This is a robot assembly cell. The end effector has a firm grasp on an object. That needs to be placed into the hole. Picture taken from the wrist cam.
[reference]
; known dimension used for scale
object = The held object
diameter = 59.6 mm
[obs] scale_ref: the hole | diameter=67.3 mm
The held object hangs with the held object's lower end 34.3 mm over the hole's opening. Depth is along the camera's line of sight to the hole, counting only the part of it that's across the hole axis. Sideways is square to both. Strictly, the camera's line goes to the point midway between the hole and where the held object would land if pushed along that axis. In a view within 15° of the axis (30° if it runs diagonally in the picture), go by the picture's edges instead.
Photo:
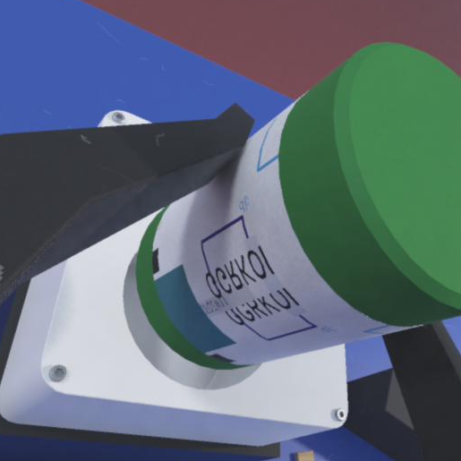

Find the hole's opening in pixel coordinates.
(207,301)
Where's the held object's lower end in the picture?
(221,277)
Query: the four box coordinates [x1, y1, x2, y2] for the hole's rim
[123, 223, 276, 389]
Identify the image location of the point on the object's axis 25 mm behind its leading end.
(262,257)
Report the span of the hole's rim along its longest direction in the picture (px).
171
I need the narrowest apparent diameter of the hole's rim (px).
146
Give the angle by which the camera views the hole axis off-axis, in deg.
34
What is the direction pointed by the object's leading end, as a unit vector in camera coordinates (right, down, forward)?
[-0.62, 0.34, 0.71]
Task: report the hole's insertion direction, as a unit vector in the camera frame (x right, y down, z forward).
[-0.63, 0.43, 0.65]
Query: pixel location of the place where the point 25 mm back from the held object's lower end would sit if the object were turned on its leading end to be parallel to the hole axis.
(263,249)
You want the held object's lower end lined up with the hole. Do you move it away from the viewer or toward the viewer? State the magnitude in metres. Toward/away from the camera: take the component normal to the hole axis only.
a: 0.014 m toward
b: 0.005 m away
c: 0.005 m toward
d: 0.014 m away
d
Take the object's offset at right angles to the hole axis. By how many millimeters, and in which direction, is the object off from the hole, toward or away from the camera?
14 mm toward the camera
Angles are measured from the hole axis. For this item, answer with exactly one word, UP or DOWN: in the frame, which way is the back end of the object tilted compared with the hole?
DOWN
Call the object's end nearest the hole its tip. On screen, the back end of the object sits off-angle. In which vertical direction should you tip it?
Up
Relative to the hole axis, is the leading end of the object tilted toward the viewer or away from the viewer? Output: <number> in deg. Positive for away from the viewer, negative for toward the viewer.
5
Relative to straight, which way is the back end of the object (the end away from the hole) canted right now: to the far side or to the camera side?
Camera side
